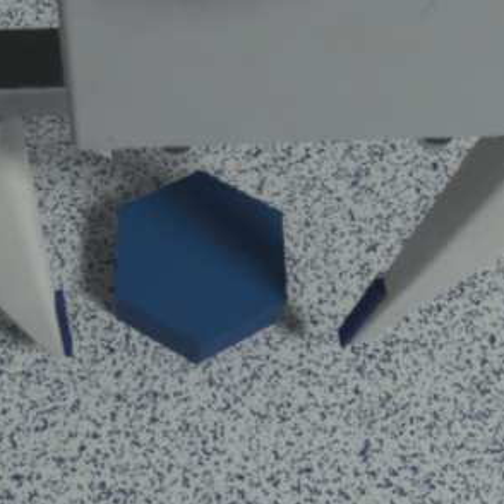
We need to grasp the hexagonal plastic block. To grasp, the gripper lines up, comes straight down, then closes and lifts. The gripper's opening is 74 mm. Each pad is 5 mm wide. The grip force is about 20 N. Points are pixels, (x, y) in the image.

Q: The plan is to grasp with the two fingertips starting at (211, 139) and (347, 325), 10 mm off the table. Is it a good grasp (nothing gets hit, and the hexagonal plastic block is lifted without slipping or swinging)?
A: No
